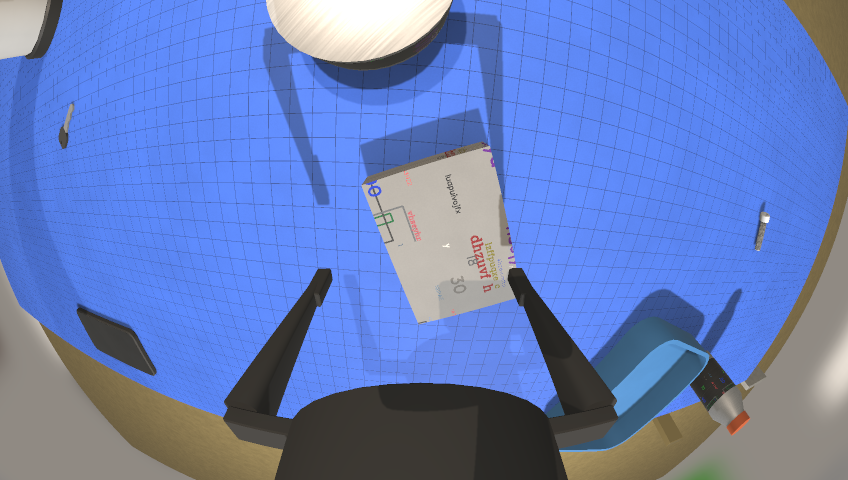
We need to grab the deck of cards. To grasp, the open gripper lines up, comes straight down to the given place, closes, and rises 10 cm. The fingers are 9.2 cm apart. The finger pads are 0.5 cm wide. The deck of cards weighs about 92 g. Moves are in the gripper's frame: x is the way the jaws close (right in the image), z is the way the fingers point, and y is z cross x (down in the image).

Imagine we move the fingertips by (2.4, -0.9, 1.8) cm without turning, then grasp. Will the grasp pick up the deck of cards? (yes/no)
yes

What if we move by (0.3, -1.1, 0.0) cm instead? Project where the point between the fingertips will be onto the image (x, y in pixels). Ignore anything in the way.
(427, 256)
